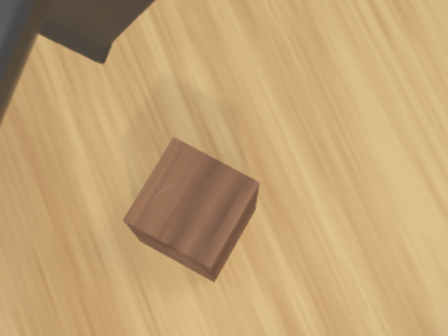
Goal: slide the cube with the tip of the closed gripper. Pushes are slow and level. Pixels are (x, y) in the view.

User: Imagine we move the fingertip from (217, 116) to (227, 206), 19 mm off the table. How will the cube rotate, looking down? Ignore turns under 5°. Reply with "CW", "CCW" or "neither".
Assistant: CW
